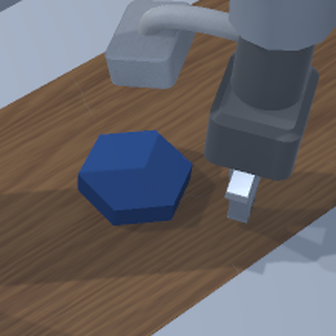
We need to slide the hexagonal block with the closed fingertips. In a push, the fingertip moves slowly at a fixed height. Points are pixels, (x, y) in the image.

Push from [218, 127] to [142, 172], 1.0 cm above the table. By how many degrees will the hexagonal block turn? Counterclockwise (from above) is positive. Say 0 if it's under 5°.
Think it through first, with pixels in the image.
In the image, it goes mostly left.
The center of mass is at [134, 176].
The push's line passes through the center of mass.
Pushing left, through the center of mass, slides it with almost no turn.
Answer: 0
